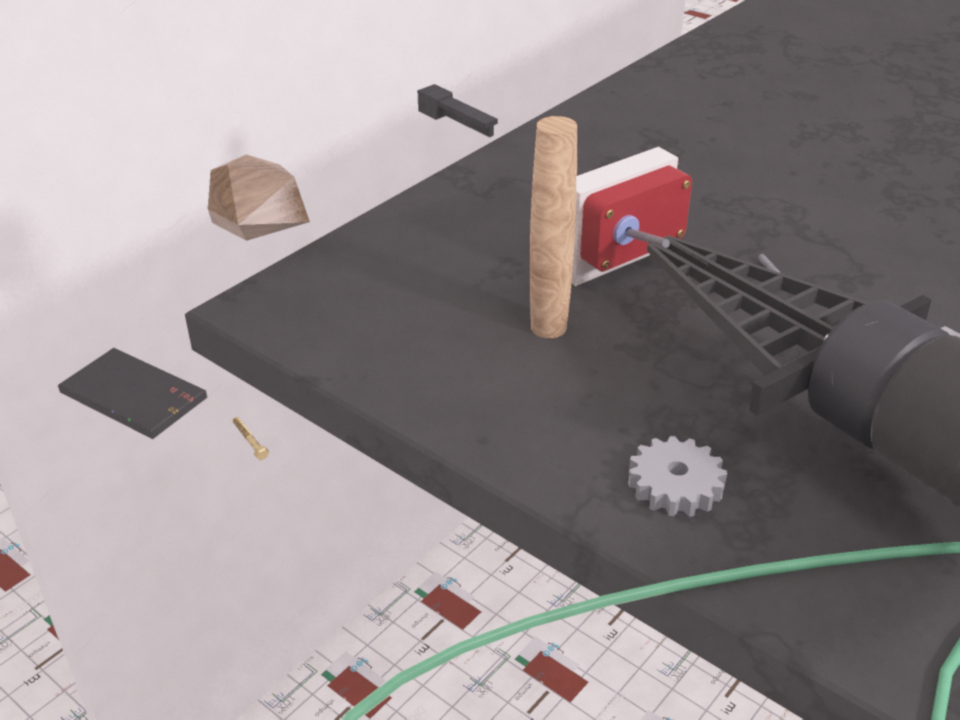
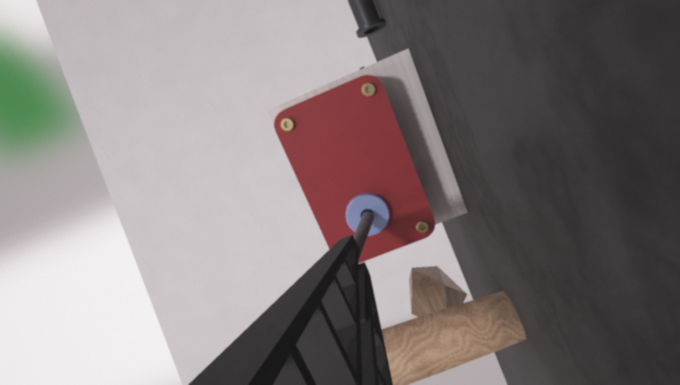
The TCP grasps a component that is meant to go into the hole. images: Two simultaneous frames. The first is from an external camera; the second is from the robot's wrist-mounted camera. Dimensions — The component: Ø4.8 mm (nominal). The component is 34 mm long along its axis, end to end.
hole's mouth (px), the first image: (628, 231)
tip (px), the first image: (630, 232)
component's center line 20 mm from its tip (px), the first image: (650, 239)
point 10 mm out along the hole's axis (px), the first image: (639, 238)
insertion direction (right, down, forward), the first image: [-0.57, -0.50, 0.65]
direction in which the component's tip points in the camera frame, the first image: [-0.45, -0.27, 0.85]
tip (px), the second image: (368, 217)
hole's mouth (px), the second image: (367, 215)
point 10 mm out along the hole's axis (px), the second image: (368, 224)
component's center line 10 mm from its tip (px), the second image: (362, 230)
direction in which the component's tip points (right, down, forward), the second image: [0.26, -0.46, 0.85]
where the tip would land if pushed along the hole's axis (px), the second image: (367, 215)
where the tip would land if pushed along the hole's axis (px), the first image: (628, 231)
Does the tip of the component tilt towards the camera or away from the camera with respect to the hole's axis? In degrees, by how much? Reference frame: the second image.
11° towards
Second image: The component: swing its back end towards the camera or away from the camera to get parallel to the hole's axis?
towards
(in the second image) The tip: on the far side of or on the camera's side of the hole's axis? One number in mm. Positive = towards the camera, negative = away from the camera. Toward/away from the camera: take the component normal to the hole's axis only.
0.0
